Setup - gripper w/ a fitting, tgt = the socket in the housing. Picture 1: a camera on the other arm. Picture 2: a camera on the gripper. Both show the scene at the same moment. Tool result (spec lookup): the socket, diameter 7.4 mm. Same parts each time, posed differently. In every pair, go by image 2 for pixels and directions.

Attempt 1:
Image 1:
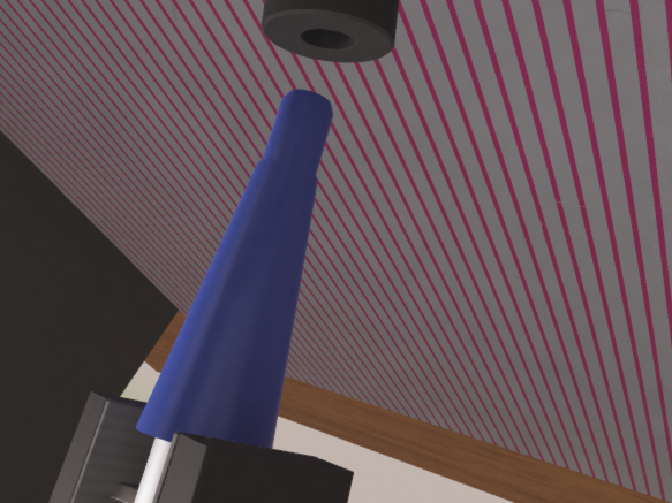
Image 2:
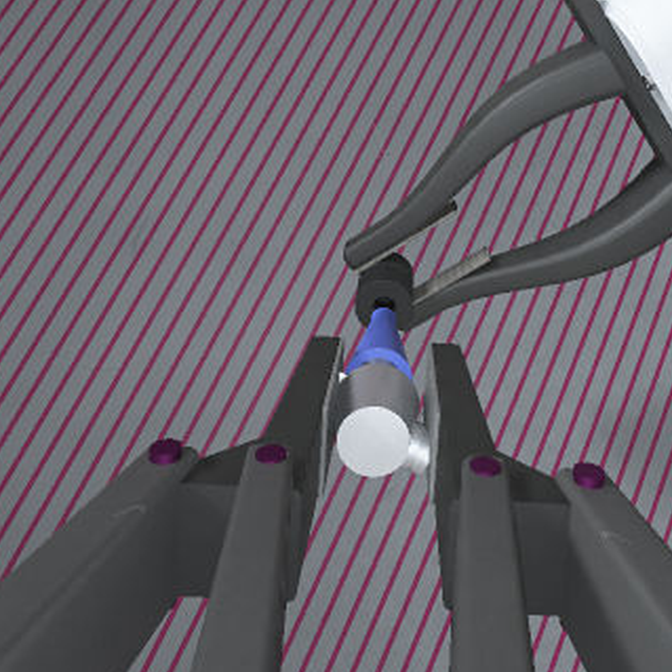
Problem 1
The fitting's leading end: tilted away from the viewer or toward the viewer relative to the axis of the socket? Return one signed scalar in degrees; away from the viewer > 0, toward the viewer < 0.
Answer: 10
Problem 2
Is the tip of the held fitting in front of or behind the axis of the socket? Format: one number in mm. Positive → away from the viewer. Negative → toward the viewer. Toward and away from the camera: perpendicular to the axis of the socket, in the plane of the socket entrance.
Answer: -1.6
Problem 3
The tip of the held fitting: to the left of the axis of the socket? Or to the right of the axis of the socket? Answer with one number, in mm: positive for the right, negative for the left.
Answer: 0.0
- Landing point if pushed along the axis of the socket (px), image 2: [384, 303]

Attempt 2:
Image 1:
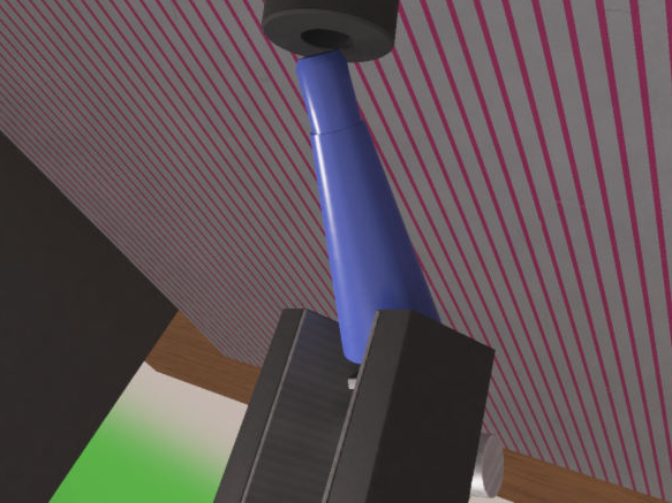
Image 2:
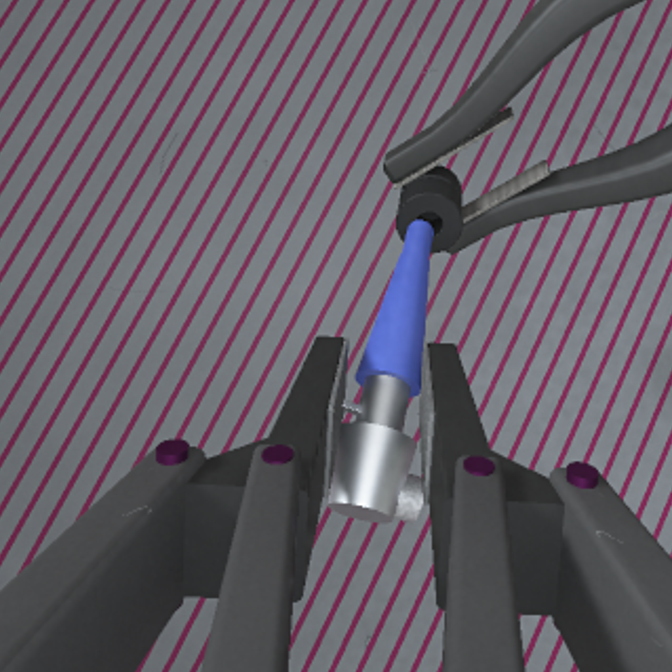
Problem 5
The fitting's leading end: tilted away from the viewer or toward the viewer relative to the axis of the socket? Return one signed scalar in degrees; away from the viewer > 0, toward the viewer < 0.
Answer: -31
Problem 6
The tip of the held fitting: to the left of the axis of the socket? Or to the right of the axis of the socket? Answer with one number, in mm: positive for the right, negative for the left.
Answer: -2.0
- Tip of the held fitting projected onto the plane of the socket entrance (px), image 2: [421, 223]

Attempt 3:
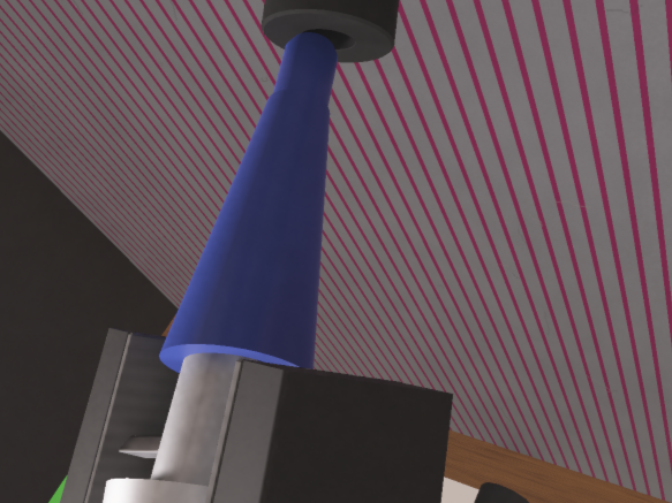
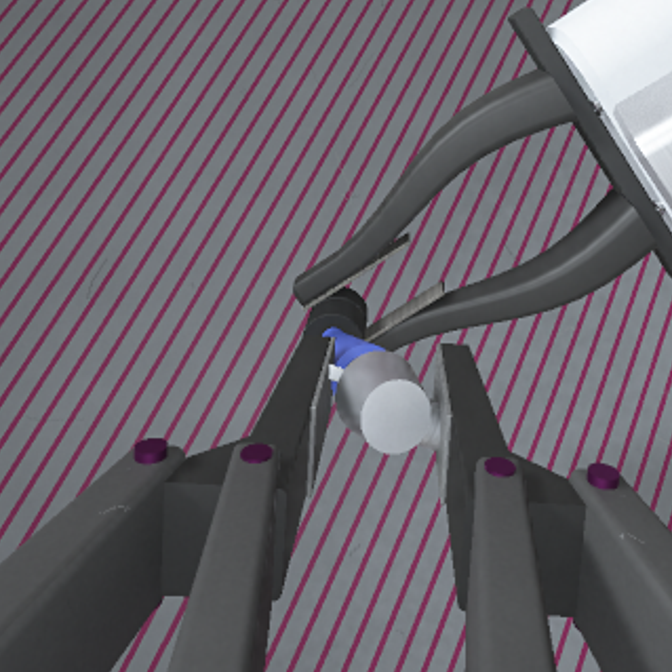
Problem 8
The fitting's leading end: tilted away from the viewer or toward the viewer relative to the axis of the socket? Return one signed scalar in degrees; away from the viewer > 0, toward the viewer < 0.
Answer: 17
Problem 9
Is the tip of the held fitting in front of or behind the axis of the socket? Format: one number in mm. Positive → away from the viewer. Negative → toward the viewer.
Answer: -2.2
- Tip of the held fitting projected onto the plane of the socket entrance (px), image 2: [333, 336]

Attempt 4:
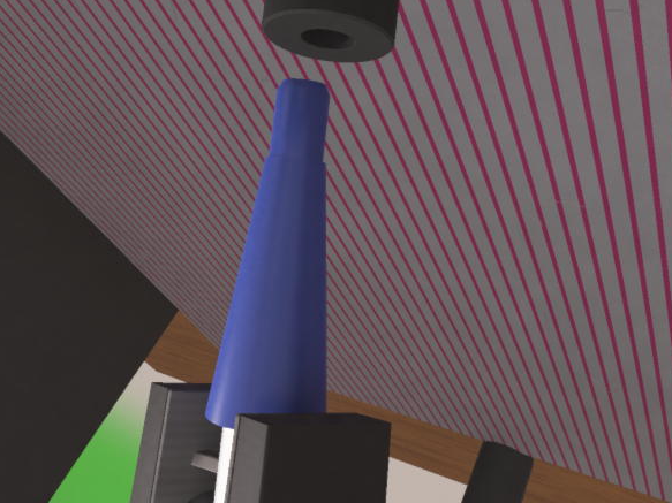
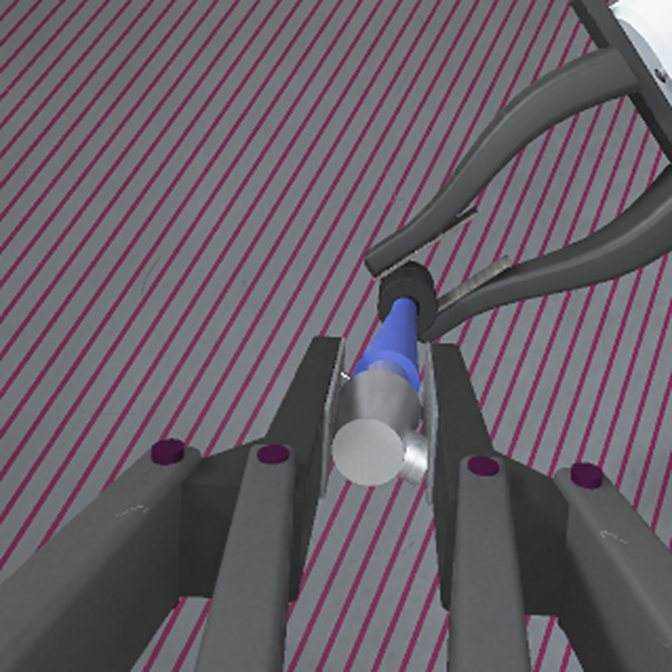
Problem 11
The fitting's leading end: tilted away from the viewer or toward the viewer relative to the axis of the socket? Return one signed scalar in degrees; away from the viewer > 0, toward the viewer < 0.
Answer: -4
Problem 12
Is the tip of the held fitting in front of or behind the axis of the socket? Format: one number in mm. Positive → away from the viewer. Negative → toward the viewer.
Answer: -2.1
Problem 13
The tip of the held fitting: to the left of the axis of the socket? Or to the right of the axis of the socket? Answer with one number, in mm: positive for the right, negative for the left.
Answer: -0.9
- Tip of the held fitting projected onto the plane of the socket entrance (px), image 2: [404, 301]
